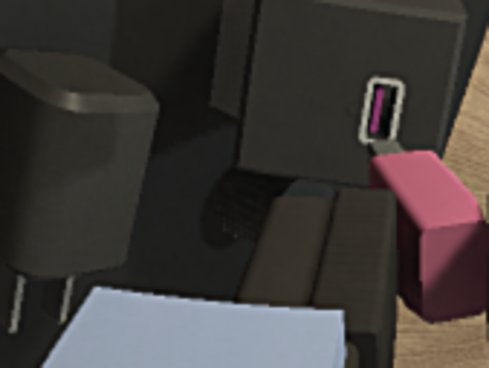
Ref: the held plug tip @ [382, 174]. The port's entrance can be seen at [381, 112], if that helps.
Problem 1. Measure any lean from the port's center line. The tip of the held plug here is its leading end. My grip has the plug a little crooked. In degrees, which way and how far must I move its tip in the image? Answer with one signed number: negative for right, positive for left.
-12°
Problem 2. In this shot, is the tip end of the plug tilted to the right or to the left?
It's tilted to the left.
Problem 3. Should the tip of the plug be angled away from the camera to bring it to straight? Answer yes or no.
no
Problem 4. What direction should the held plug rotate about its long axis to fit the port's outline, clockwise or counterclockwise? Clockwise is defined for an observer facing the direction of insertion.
Clockwise
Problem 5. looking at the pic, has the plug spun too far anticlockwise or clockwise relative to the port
anticlockwise
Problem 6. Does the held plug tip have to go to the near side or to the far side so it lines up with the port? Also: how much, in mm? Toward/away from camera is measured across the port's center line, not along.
Far side, 3.9 mm
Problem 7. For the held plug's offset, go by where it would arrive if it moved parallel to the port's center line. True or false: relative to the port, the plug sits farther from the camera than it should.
False
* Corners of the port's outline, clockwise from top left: [374, 82], [399, 85], [389, 141], [364, 138]
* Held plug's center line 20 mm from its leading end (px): [418, 223]
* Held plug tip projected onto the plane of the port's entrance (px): [374, 95]
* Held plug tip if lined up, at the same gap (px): [391, 194]
